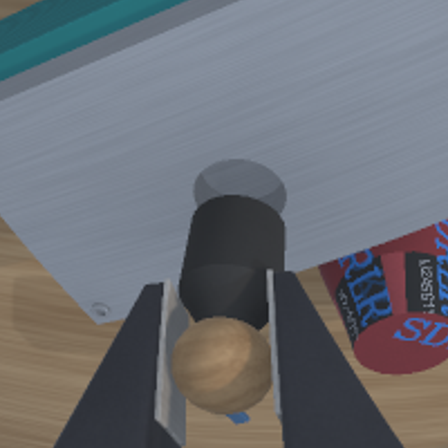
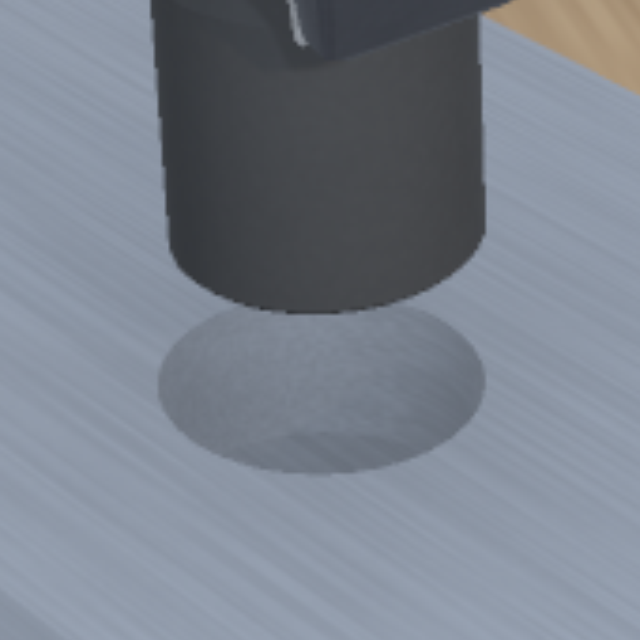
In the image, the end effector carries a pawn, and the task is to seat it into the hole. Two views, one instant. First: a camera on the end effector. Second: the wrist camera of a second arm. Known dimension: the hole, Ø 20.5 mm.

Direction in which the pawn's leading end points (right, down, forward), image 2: [0.02, 0.91, 0.41]
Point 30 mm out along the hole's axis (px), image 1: (230, 297)
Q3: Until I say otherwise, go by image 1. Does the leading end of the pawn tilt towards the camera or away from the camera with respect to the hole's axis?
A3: Towards
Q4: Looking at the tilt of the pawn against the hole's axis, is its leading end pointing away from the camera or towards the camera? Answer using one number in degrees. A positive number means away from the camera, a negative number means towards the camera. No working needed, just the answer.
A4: -2.7
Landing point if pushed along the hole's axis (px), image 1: (241, 195)
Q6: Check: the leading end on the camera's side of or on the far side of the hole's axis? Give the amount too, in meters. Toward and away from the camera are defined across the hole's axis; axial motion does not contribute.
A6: 0.000 m
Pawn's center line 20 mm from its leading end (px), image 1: (229, 301)
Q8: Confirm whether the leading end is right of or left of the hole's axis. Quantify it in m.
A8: 0.000 m
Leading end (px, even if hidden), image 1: (238, 227)
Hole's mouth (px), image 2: (322, 379)
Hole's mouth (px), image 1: (239, 195)
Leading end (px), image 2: (327, 235)
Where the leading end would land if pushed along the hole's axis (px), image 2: (327, 382)
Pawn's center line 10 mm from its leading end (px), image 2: (320, 89)
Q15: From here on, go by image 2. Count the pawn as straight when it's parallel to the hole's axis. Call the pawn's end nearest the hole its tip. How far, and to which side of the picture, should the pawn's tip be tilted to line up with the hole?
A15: 2.8° to the left
